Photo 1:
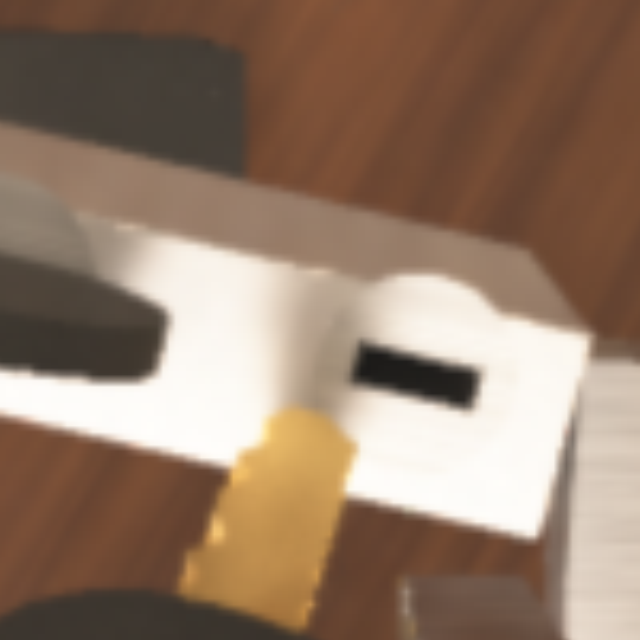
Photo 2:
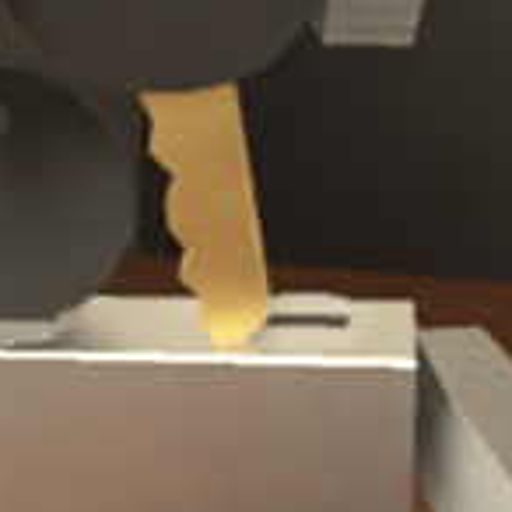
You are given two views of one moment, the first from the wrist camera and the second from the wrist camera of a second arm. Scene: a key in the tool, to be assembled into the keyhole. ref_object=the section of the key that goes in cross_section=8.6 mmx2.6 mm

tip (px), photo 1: (304, 426)
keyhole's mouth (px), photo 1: (416, 376)
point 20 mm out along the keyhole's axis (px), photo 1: (426, 423)
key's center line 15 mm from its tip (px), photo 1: (267, 523)
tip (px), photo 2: (230, 334)
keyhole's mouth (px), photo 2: (303, 321)
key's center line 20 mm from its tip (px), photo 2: (199, 170)
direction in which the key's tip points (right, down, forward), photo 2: [0.15, 0.73, 0.66]
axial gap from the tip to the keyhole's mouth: 1 mm
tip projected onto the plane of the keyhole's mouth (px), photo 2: (230, 340)
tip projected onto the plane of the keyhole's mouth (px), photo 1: (304, 424)

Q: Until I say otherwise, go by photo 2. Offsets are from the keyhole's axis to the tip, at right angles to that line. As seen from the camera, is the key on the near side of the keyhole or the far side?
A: near

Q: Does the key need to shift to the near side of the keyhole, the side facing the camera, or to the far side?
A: far

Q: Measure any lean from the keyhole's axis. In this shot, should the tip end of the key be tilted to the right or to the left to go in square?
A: It should be tilted to the left.

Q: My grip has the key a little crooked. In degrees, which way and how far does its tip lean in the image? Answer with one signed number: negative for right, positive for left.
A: -6°

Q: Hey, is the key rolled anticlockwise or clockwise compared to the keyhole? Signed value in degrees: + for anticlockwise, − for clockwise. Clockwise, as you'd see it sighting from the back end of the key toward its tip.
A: -1

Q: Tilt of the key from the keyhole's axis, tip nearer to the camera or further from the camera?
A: further

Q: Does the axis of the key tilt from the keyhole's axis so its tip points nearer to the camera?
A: no

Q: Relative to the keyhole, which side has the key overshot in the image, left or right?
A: Left

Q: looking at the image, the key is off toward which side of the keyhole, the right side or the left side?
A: the left side
